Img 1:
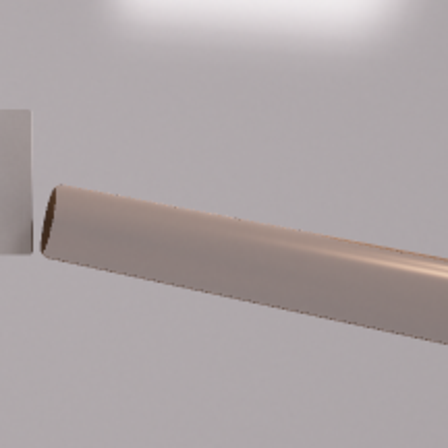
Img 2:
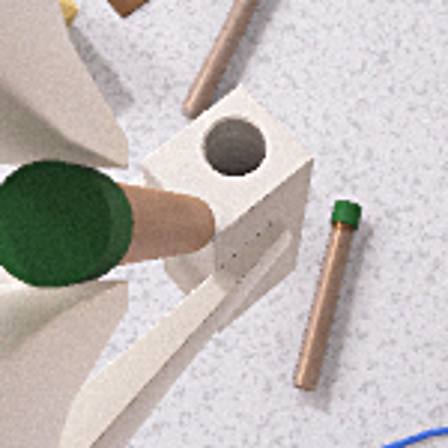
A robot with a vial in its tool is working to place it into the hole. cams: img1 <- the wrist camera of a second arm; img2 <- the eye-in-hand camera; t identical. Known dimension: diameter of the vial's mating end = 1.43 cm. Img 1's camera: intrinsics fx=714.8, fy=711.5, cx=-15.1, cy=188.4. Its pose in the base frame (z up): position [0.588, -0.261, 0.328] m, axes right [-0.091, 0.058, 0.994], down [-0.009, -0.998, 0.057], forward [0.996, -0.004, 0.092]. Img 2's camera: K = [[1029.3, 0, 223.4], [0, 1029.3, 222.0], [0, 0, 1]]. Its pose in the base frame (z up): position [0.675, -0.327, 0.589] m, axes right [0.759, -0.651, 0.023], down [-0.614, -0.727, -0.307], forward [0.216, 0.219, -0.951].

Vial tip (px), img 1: x=48, y=220
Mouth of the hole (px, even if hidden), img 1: x=18, y=175
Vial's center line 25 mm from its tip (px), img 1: x=183, y=247
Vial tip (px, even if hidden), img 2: x=186, y=224
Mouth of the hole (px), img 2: x=235, y=146
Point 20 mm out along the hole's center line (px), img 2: x=235, y=110
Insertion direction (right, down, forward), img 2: [0.01, 0.35, 0.94]
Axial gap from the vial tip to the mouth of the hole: 2.5 mm
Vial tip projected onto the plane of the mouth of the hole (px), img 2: x=186, y=227
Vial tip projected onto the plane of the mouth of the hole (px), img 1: x=35, y=220

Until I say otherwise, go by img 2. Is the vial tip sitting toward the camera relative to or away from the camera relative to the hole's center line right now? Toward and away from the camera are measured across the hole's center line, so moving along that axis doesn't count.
Toward

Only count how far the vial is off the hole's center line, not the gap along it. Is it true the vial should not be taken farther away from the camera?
No

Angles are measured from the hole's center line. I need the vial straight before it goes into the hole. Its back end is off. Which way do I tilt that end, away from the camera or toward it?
Away from the camera.

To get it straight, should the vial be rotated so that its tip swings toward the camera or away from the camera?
Toward the camera

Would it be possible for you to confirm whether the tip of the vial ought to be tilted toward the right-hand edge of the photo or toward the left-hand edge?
It ought to be tilted toward the left-hand edge.

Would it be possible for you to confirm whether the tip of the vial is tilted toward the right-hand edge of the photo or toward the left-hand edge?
It is tilted toward the right-hand edge.
